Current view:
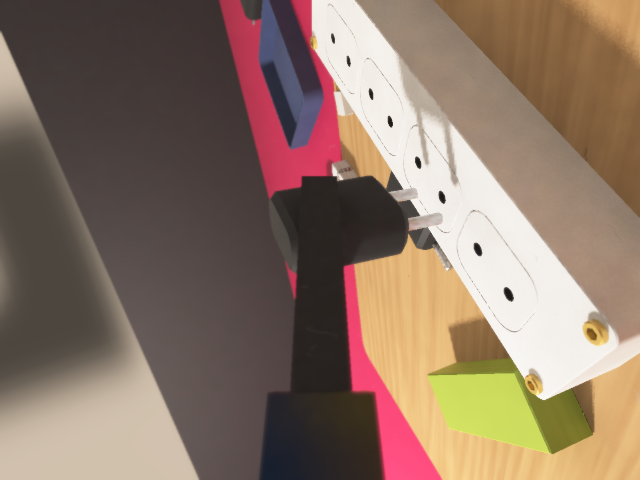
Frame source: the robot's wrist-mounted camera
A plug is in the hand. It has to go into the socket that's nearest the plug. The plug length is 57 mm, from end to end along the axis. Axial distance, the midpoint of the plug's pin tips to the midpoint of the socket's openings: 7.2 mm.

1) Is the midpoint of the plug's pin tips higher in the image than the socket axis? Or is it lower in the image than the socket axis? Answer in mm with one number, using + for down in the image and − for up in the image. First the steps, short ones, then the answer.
Leading end at (427, 205), socket at (429, 179)
Gap along the axis ≈ 7.2 mm
Pushed straight in, it lands at (444, 199)
Its miss has a component of 23.6 px down in the image
Scale that way ≈ 2.62 px/mm
Offset = 23.6 / 2.62 = 9.0 mm
So: 9.0
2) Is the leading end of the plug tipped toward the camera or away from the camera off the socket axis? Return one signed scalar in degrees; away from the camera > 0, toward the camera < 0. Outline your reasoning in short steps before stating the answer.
If it were straight, the plug would be seen about 65° from end-on
It's seen about 62° from end-on
Its tail end leans 65 - 62 = 3° toward the camera, so its leading end points away from the camera
So: 3
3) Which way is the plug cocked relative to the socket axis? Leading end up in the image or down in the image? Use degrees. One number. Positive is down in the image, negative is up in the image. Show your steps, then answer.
Leading end at (427, 205)
50 mm back along its center line: (298, 229)
If it were straight, that would be at (301, 245)
The difference has a component of 16.3 px up in the image
At about 2.87 px/mm, that's 16.3 / 2.87 = 5.7 mm
Its tail end leans asin(5.7 / 50) = 7° that way, so its leading end points down in the image
So: 7
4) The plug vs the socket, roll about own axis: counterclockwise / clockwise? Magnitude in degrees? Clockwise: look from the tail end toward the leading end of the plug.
20 degrees counterclockwise
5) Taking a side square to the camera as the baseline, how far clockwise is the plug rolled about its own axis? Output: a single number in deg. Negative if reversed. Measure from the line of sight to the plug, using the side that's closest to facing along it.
35
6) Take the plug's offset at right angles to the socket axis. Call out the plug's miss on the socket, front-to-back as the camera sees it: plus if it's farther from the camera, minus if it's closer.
-6.7 mm
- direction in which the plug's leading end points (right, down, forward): [0.95, -0.19, 0.25]
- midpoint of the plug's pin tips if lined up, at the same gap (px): (413, 184)
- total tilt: 7 degrees
